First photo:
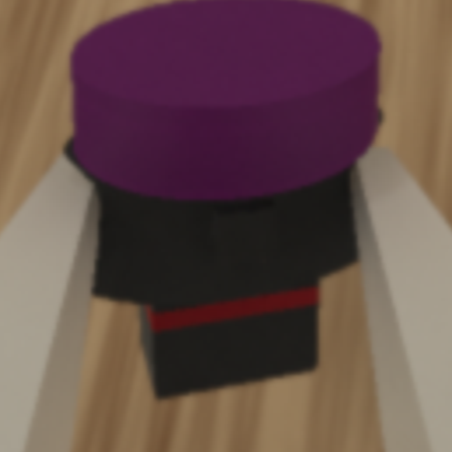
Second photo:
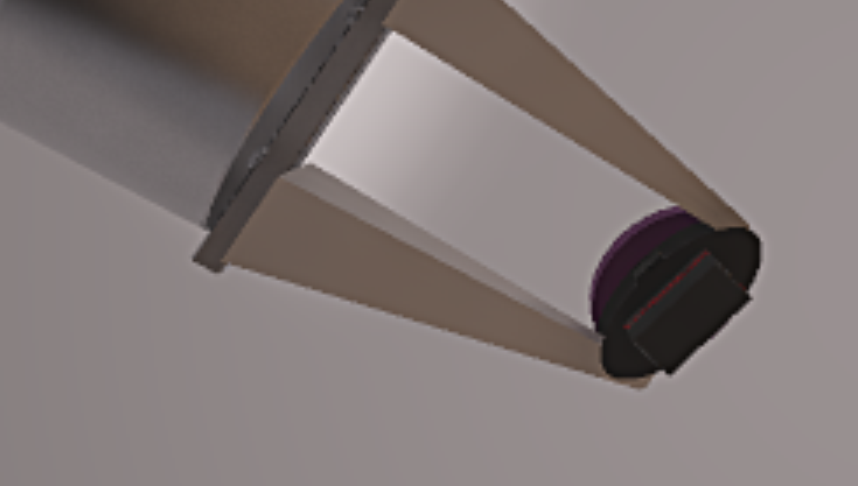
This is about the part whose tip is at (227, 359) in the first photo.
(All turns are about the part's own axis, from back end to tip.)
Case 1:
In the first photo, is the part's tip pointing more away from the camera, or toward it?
Away
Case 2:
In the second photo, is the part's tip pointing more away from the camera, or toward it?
Toward
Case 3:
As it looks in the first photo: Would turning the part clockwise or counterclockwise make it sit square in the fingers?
Clockwise
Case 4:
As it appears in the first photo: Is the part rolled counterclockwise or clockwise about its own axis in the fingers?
Counterclockwise
